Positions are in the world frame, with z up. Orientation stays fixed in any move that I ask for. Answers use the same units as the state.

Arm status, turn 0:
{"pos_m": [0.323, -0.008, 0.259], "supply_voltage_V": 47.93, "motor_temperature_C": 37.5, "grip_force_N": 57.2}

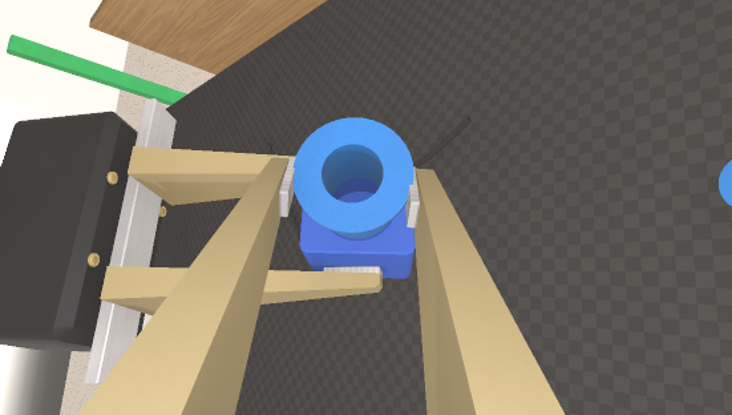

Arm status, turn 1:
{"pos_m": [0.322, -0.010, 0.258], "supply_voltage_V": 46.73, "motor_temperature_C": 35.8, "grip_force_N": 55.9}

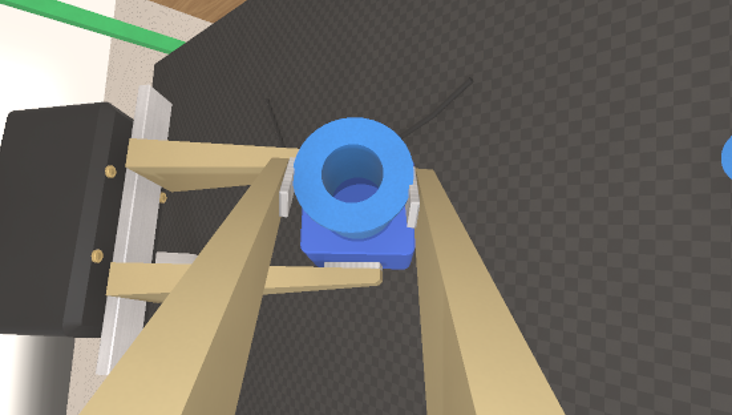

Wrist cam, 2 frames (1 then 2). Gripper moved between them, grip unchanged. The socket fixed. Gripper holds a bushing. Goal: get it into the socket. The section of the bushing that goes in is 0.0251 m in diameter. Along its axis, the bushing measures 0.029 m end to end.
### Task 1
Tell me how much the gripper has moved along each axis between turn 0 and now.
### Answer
[-0.001, -0.002, -0.001]

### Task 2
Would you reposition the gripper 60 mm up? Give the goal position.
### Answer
[0.322, -0.010, 0.318]

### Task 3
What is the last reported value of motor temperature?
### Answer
35.8 C
